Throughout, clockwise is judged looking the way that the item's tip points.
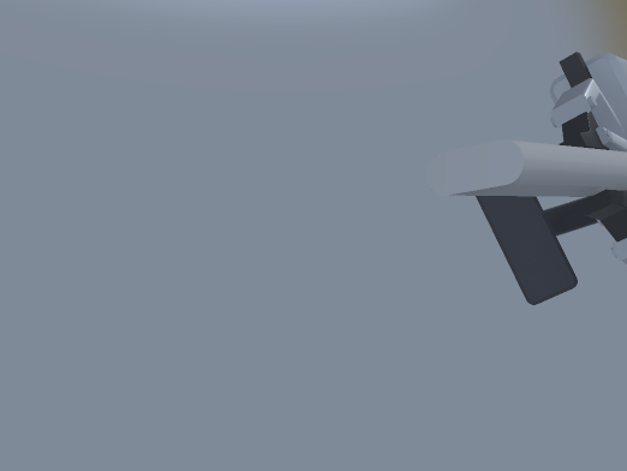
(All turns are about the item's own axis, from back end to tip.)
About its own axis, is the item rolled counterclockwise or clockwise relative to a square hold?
Counterclockwise
